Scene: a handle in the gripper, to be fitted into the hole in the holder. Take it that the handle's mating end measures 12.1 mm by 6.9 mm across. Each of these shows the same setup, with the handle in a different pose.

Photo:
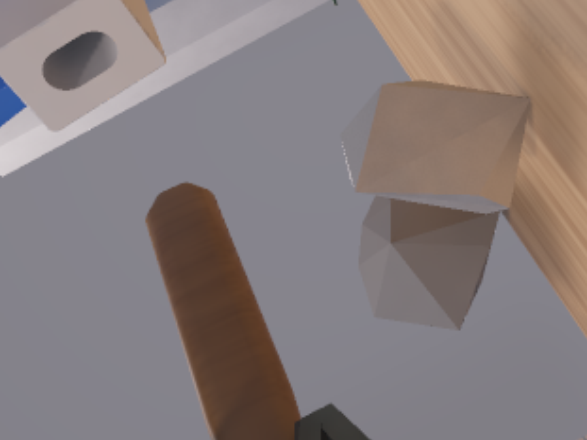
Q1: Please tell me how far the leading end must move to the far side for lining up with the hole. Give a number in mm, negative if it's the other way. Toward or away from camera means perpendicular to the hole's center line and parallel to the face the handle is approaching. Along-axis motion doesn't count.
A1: -21.2
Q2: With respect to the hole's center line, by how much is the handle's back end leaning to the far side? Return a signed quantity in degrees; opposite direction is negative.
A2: 3
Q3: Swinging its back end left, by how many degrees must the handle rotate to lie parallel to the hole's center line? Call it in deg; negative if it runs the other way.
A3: 1
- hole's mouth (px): (80, 61)
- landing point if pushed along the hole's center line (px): (160, 148)
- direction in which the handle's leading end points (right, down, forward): [-0.33, -0.53, 0.78]

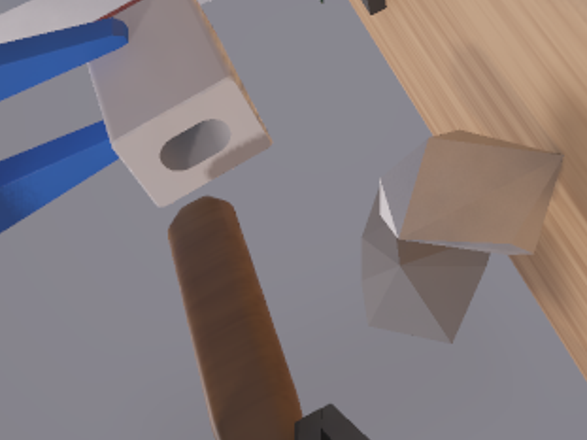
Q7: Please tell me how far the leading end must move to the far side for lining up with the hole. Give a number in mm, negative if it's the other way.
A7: -6.7
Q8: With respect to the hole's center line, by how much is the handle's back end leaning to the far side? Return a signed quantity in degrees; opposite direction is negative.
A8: -6
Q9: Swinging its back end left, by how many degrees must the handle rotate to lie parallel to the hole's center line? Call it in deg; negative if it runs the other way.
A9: -3
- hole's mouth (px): (195, 145)
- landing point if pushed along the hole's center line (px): (186, 180)
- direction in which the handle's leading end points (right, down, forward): [-0.27, -0.48, 0.84]

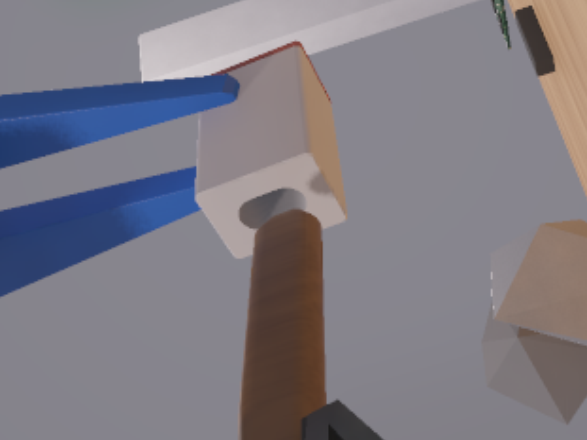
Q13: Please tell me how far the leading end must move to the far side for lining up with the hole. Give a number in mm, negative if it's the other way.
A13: 4.5
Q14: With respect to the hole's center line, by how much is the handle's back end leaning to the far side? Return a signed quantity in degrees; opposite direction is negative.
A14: -10
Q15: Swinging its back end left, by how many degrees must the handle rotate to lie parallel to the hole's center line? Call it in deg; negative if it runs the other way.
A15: -3
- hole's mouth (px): (272, 209)
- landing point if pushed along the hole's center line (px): (286, 189)
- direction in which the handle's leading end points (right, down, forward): [-0.01, -0.42, 0.91]

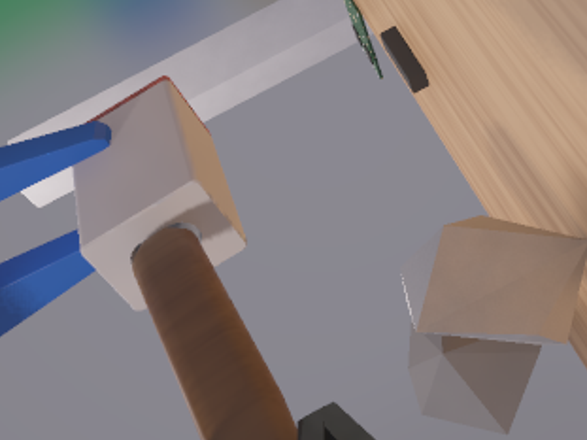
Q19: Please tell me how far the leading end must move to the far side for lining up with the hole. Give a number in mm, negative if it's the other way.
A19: 2.3
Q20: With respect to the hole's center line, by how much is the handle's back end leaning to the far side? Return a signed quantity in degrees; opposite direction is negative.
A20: -5
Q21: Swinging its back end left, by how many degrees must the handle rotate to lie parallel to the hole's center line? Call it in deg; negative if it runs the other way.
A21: 7
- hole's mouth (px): (166, 248)
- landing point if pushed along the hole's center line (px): (159, 240)
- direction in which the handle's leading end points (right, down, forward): [-0.39, -0.38, 0.84]

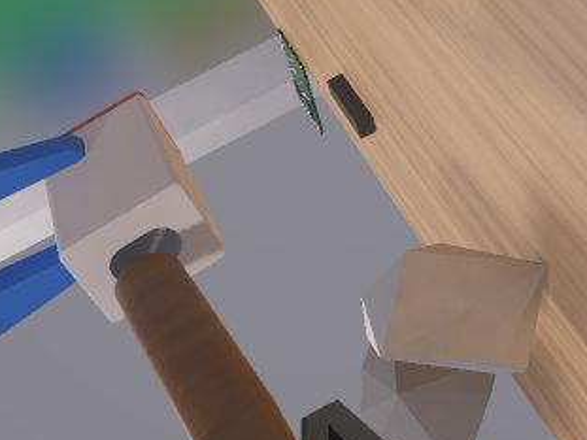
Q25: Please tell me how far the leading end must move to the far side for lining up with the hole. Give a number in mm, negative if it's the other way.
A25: -1.8
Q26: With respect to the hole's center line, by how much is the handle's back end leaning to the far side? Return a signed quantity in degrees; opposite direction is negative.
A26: -5
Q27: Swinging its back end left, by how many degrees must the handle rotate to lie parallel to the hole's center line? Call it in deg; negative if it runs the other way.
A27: 7
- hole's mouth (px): (146, 255)
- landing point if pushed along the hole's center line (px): (140, 266)
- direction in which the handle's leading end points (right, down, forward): [-0.44, -0.30, 0.85]

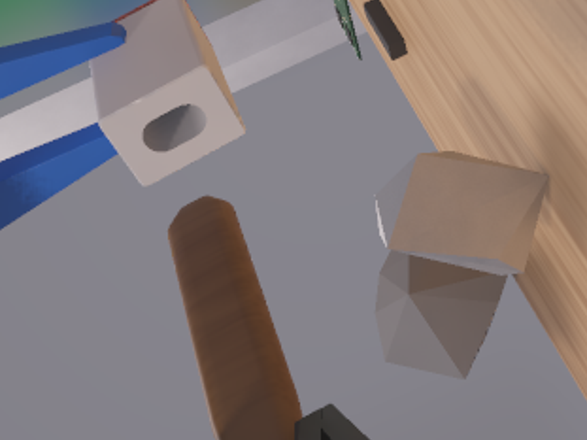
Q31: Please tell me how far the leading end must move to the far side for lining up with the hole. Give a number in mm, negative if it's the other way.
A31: 0.0
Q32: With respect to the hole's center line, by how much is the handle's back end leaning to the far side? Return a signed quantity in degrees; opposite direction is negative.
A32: 0
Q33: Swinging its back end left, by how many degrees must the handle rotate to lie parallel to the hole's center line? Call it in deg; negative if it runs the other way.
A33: 0
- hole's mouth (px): (174, 128)
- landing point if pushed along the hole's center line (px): (174, 128)
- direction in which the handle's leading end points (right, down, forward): [-0.27, -0.48, 0.84]

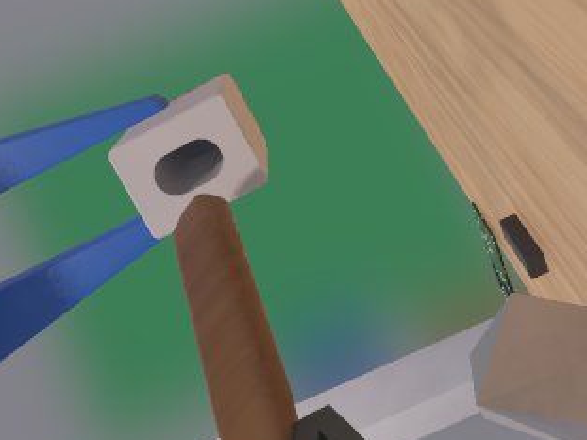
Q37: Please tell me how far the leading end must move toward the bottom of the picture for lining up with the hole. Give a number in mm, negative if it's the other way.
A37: -5.4
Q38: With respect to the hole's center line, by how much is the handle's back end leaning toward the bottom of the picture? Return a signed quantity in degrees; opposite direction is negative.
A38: 22
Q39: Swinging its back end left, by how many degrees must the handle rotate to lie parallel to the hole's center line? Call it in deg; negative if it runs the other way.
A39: 13
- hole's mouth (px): (188, 167)
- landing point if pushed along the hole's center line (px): (201, 196)
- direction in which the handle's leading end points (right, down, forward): [-0.27, -0.48, 0.84]

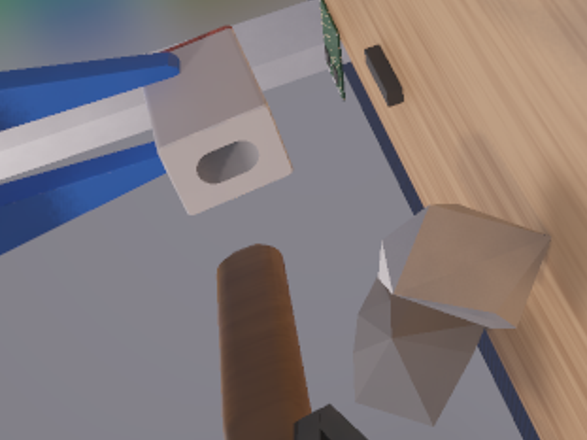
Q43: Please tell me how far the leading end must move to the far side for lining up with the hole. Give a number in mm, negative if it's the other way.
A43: -1.2
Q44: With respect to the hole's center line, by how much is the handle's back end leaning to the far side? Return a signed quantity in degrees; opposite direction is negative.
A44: -13
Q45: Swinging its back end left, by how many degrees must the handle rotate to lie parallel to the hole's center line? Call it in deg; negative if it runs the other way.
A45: -6
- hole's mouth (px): (227, 162)
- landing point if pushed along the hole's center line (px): (219, 170)
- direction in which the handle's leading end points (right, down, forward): [-0.12, -0.31, 0.94]
